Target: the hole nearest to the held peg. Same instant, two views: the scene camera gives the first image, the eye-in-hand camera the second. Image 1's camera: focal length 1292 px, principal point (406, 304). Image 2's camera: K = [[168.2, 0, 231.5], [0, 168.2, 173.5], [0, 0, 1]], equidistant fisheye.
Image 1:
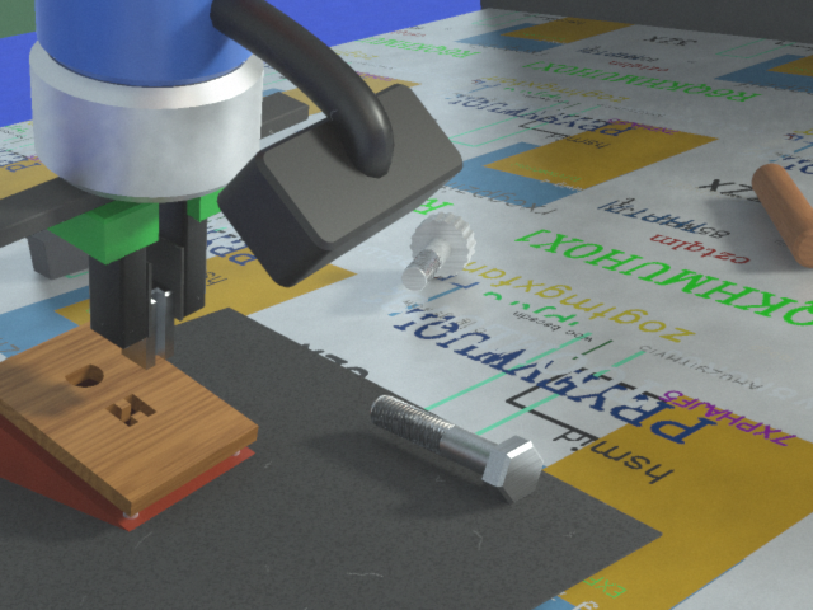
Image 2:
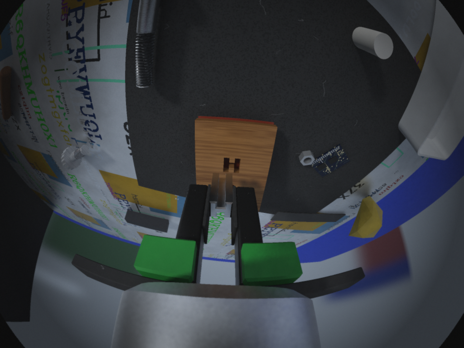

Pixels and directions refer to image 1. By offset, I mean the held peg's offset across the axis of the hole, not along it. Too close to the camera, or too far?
Too far.

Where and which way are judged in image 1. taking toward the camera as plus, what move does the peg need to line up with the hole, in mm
+4.3 mm

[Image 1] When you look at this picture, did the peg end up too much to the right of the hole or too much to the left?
right

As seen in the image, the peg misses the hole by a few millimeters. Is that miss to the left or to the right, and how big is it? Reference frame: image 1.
To the right, 4.2 mm

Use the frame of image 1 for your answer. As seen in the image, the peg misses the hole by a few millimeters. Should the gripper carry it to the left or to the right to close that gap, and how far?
To the left, 4.2 mm
